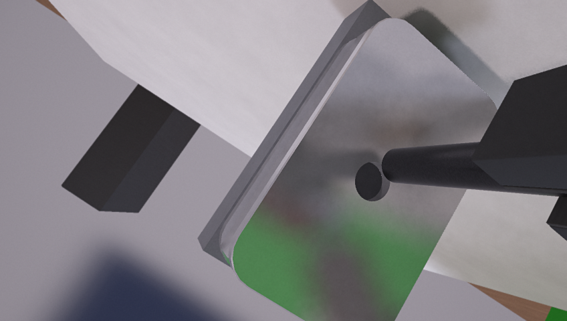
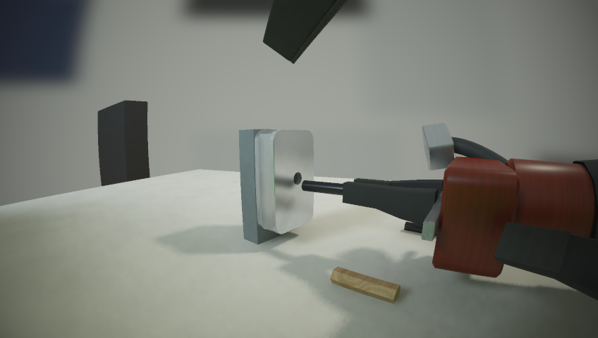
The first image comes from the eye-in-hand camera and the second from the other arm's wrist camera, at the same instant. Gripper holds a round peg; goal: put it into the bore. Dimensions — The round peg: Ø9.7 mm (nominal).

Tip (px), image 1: x=397, y=165
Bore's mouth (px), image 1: x=372, y=181
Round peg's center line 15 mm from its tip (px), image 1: x=432, y=165
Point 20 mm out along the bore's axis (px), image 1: x=416, y=185
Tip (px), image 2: x=304, y=185
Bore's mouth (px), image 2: x=297, y=178
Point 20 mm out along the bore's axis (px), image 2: x=315, y=180
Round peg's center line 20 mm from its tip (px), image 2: x=324, y=187
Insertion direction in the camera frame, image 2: [-0.77, -0.07, 0.63]
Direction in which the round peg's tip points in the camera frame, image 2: [-0.79, -0.05, 0.61]
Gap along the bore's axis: 7.8 mm
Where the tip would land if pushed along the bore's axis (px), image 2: x=297, y=184
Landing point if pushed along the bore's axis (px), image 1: x=381, y=165
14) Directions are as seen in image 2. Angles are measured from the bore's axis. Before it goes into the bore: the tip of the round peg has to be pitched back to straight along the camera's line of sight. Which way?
Away from the lens
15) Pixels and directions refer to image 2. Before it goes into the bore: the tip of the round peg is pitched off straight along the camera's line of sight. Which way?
Toward the lens
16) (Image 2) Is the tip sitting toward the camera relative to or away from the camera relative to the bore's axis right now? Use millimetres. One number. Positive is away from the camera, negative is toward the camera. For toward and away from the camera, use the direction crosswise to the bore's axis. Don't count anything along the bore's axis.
+1.5
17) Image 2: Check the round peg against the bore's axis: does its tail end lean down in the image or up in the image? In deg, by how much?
1° up
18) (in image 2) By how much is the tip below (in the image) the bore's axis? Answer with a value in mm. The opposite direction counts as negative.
+5.4
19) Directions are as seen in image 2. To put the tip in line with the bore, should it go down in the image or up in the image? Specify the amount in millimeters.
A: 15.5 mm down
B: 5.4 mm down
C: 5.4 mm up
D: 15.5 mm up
C
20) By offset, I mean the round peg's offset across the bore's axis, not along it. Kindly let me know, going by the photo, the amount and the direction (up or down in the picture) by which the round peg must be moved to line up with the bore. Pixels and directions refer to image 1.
Down, 4.9 mm
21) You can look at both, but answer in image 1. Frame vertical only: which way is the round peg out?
Toward the top
